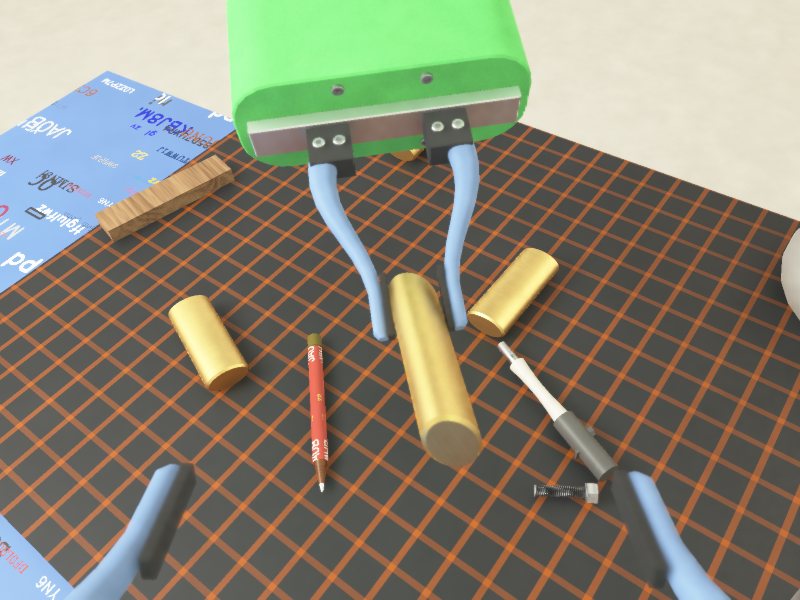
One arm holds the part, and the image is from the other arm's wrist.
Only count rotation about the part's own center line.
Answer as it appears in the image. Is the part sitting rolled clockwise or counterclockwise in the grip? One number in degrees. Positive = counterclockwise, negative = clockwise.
20

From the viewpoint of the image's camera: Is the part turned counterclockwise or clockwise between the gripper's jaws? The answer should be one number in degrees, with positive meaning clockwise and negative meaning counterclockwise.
-20

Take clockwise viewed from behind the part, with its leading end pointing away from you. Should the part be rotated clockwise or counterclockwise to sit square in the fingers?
Counterclockwise

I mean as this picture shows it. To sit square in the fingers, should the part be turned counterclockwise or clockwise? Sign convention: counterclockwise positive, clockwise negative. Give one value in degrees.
-20
